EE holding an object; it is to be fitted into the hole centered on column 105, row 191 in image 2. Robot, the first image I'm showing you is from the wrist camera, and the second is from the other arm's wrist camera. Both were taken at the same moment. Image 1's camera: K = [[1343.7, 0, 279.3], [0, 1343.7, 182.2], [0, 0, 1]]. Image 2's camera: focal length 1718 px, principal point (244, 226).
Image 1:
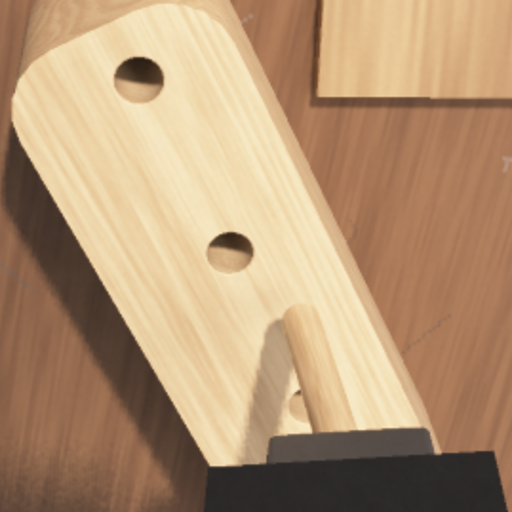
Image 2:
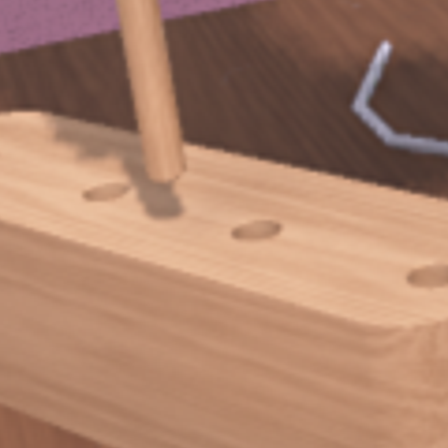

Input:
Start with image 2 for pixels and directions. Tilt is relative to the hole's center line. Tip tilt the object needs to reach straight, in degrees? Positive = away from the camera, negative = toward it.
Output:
-3°
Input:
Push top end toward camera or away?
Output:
away
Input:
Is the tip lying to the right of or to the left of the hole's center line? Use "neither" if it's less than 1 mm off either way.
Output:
Right
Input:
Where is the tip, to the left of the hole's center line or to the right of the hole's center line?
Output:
Right
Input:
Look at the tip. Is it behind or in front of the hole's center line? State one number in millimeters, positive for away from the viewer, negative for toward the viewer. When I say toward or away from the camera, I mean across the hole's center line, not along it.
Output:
-17.8
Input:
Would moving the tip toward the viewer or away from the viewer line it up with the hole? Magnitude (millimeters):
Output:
Away, 17.8 mm
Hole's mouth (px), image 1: (310, 405)
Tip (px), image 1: (300, 319)
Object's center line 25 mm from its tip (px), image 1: (331, 420)
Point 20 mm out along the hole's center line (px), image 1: (330, 492)
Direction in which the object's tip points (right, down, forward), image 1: [-0.13, -0.37, 0.92]
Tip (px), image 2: (167, 173)
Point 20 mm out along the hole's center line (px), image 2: (79, 54)
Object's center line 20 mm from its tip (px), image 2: (141, 26)
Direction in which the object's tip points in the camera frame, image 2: [0.13, 0.87, 0.47]
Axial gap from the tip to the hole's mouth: 8.4 mm
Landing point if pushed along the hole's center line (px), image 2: (177, 233)
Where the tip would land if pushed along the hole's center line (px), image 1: (292, 288)
